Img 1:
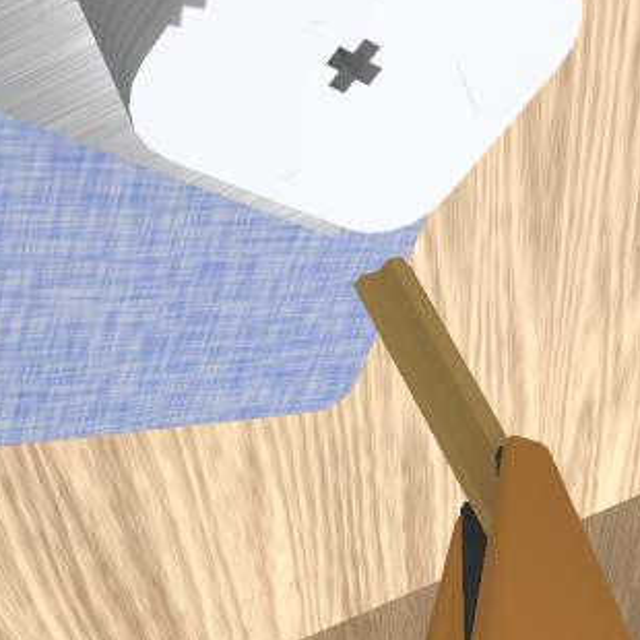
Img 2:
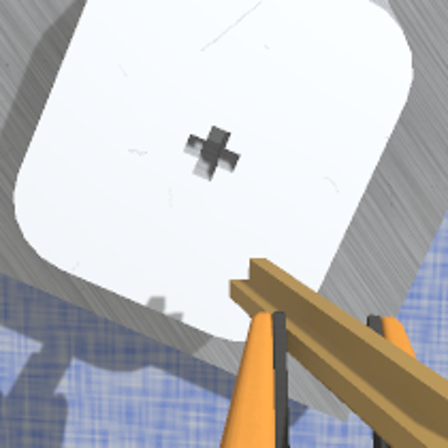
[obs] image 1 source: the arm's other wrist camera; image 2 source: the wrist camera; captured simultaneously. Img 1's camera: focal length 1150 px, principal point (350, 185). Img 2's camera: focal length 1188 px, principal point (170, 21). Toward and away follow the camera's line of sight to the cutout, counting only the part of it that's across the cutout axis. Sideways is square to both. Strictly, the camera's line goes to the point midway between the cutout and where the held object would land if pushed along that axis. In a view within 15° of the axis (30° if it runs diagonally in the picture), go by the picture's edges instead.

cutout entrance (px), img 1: (354, 66)
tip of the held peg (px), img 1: (380, 273)
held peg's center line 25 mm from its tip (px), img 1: (482, 458)
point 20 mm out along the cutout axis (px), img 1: (414, 150)
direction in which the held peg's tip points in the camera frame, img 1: [-0.44, -0.80, 0.41]
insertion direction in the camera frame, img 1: [-0.38, -0.61, 0.69]
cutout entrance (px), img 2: (211, 153)
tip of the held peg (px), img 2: (256, 286)
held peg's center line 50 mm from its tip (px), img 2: (393, 394)
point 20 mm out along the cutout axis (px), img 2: (201, 191)
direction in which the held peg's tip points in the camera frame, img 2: [-0.17, 0.03, 0.98]
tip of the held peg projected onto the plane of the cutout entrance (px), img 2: (264, 206)
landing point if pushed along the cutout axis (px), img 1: (284, 114)
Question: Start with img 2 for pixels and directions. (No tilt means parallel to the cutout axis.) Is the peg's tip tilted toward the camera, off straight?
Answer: No.
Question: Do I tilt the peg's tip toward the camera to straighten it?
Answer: Yes.
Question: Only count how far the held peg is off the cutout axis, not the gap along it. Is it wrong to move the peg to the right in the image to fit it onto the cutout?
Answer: Yes
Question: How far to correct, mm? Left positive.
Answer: 9.7 mm
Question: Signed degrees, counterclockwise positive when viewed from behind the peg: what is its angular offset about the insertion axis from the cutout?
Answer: +22
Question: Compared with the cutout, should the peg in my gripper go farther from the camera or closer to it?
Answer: It should go closer to the camera.
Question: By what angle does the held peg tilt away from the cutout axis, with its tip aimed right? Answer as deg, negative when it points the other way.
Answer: -14
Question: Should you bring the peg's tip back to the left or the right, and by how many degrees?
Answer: The right, 14°
